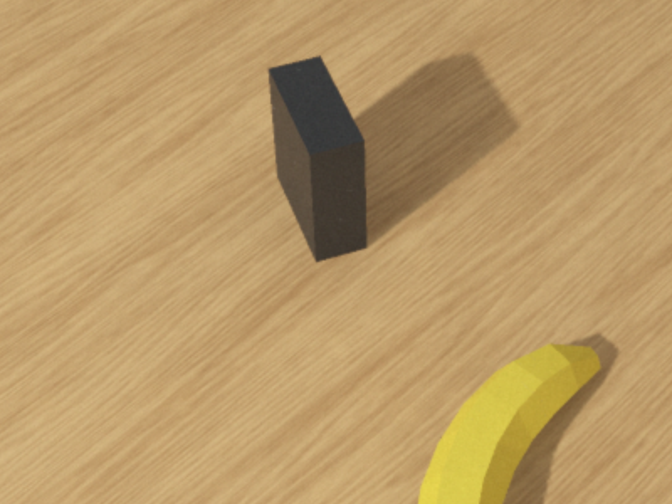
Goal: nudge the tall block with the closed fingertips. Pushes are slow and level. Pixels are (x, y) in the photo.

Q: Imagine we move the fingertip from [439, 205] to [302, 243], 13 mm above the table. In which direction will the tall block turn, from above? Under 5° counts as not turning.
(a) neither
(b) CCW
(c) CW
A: c
